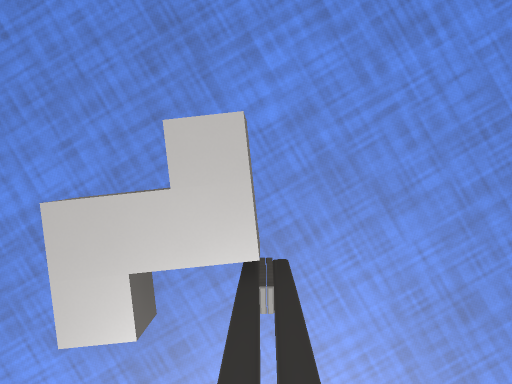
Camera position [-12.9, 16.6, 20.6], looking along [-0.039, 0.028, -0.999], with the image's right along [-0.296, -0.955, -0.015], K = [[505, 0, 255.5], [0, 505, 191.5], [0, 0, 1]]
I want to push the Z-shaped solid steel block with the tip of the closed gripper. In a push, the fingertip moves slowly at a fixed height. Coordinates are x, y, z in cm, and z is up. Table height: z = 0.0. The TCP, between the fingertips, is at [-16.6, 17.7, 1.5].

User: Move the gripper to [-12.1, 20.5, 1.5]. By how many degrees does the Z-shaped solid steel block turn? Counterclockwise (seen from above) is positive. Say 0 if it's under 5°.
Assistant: 46

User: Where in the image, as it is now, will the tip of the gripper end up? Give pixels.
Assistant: [159, 180]

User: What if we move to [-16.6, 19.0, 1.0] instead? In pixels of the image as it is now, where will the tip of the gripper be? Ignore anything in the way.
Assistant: [233, 278]
